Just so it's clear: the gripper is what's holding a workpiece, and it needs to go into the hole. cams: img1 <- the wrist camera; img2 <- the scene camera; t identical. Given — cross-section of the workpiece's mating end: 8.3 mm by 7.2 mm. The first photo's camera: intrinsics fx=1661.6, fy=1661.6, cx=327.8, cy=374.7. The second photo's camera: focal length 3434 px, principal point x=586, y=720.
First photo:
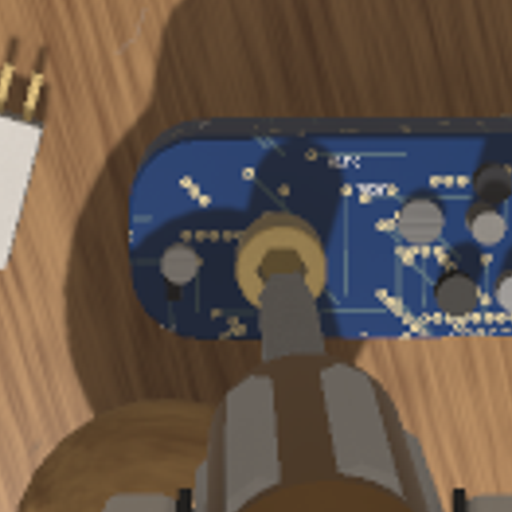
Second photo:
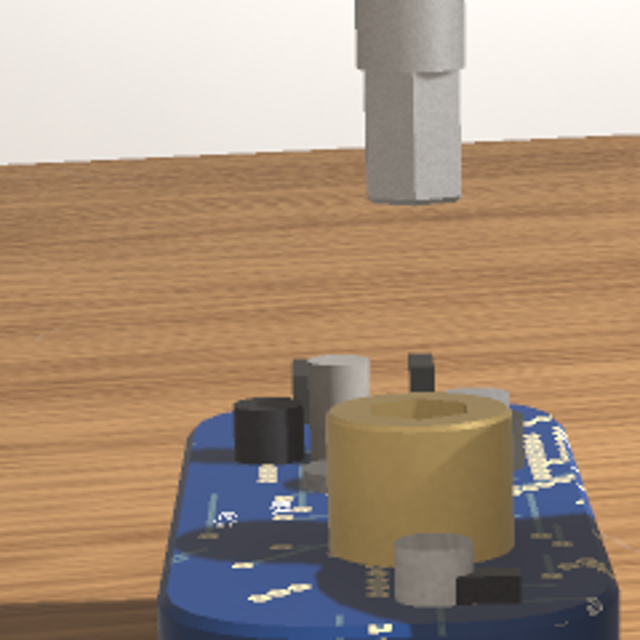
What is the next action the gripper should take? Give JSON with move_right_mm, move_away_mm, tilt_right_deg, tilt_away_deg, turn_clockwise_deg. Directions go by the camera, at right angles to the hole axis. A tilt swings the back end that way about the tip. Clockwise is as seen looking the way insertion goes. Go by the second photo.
{"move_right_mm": 0.0, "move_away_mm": -0.1, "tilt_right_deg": 0, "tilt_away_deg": 0, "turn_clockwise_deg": 0}
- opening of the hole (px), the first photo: x=282, y=270
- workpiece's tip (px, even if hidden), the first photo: x=286, y=295
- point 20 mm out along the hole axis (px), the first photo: x=286, y=301
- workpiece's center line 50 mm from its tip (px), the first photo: x=299, y=392
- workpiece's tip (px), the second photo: x=414, y=199
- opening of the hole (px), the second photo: x=418, y=408
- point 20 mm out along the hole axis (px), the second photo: x=412, y=150
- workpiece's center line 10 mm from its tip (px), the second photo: x=411, y=67
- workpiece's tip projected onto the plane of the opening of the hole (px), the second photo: x=419, y=408
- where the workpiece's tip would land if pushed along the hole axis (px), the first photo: x=282, y=271
